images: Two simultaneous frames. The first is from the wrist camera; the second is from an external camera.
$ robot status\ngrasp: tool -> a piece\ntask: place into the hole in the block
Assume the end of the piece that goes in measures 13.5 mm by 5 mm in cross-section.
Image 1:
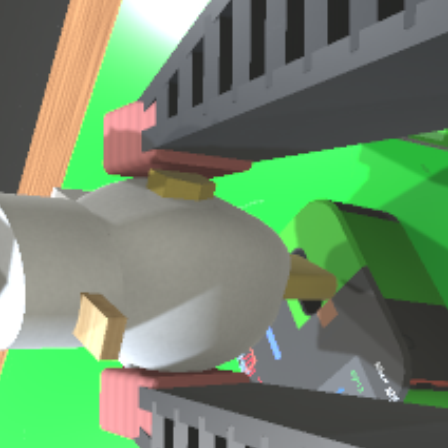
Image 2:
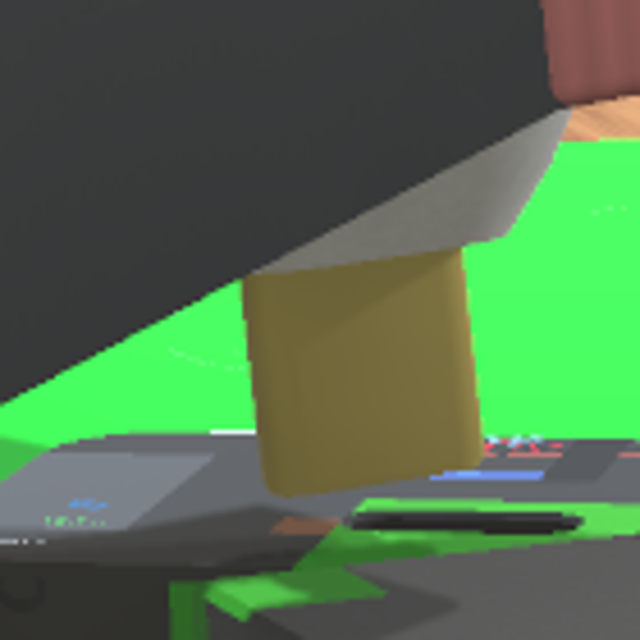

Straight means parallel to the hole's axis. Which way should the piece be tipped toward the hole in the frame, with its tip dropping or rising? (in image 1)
dropping

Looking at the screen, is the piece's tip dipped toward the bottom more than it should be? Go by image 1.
No

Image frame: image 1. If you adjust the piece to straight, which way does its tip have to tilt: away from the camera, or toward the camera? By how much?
Toward the camera, 2.7 degrees

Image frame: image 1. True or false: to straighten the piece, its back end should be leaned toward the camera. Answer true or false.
false

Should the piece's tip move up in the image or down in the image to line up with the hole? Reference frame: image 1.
Down

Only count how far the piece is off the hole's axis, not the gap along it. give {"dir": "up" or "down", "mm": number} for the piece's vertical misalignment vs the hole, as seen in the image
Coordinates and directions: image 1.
{"dir": "up", "mm": 1}

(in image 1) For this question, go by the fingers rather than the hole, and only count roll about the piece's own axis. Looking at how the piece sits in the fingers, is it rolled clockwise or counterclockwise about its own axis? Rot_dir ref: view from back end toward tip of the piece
Clockwise

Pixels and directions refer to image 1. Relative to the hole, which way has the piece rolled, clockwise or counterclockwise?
Counterclockwise

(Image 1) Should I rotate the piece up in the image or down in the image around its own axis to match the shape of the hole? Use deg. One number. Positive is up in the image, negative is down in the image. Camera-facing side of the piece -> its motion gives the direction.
-30.7

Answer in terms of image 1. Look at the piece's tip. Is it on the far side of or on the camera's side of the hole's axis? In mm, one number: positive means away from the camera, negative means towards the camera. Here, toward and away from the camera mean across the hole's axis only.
-7

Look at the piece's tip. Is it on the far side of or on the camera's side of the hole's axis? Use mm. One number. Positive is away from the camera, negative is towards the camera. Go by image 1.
-7
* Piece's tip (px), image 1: [313, 276]
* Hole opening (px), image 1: [303, 281]
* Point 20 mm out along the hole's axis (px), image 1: [218, 270]
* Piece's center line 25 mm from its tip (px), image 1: [201, 273]
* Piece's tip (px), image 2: [375, 478]
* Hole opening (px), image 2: [461, 521]
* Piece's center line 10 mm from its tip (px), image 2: [356, 312]
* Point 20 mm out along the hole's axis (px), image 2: [454, 195]
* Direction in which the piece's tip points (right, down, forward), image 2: [0.10, 0.98, 0.18]
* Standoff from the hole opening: 4 mm
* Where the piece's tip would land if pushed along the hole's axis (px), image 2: [376, 541]
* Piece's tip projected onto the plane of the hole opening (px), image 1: [328, 279]

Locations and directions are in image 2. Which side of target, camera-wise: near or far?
Near.

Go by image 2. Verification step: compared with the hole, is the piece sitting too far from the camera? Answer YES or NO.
NO
